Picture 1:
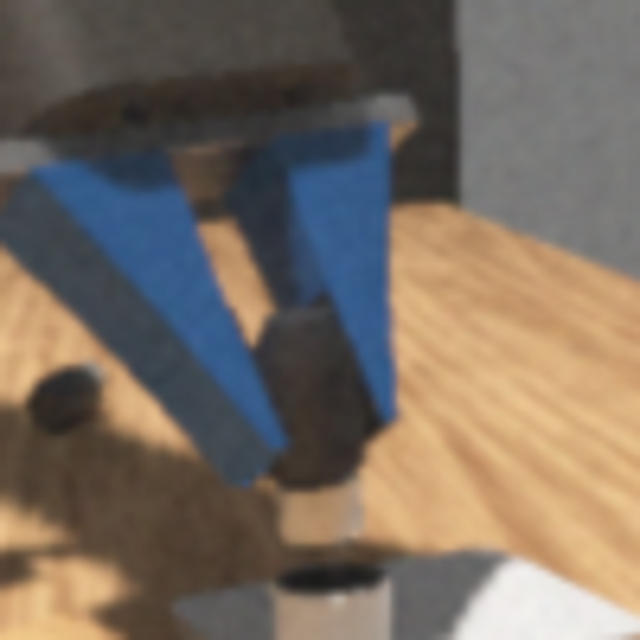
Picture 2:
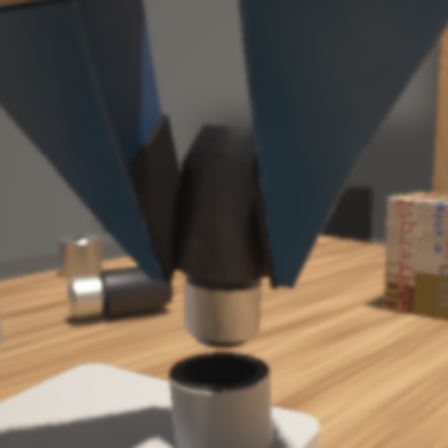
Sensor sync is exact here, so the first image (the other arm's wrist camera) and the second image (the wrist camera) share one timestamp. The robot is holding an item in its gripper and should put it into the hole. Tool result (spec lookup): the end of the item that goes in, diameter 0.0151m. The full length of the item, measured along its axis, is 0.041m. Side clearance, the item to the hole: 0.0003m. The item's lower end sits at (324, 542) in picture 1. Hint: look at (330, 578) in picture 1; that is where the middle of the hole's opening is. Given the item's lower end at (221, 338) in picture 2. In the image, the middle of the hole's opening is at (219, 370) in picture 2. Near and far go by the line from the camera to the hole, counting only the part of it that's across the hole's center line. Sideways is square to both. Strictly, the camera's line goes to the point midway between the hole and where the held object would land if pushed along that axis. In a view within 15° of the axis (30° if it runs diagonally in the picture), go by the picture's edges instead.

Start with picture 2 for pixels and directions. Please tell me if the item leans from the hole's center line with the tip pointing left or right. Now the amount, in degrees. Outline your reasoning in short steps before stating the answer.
Tip at (221, 338)
30 mm back along its center line: (230, 183)
If it were straight, that would be at (218, 182)
The difference has a component of 11.6 px right
At about 5.35 px/mm, that's 11.6 / 5.35 = 2.2 mm
Its back end leans asin(2.2 / 30) = 4° that way, so its tip points left
Final answer: Left, 4°
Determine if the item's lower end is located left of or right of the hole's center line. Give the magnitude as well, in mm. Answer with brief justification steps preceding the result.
Tip at (221, 338), hole at (219, 370)
Gap along the axis ≈ 6.9 mm
Pushed straight in, it lands at (223, 370)
Its miss has a component of 4.1 px right
Scale that way ≈ 4.93 px/mm
Offset = 4.1 / 4.93 = 0.8 mm
Final answer: Right, 0.8 mm
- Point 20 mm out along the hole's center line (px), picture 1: (325, 469)
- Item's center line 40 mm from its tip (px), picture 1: (297, 317)
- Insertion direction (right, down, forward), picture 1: [0.07, 0.92, 0.39]
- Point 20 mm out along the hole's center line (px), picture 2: (214, 272)
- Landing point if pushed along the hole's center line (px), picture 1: (326, 579)
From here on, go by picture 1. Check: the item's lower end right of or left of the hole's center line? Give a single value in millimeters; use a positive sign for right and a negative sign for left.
-0.8
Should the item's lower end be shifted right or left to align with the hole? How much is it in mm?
Right, 0.8 mm
